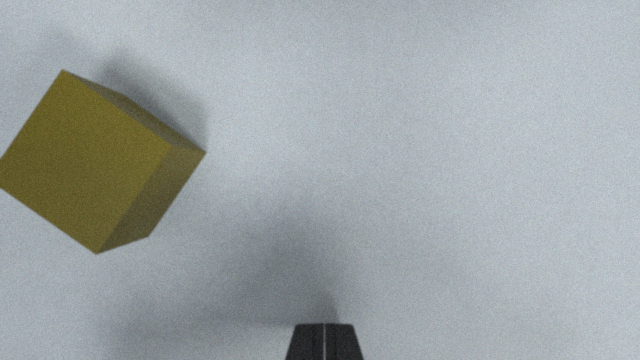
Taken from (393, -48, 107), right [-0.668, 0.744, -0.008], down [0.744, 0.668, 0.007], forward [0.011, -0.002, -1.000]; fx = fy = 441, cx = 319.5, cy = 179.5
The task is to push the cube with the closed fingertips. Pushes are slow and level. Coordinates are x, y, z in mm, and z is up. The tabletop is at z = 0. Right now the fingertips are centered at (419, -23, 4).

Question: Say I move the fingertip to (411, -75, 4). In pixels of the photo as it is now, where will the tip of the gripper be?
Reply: (183, 158)

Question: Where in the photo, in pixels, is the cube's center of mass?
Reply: (111, 164)

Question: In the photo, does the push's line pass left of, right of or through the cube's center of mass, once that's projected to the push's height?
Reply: Right of it

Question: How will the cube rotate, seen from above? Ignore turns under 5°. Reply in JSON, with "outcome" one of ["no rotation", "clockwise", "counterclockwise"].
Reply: {"outcome": "counterclockwise"}
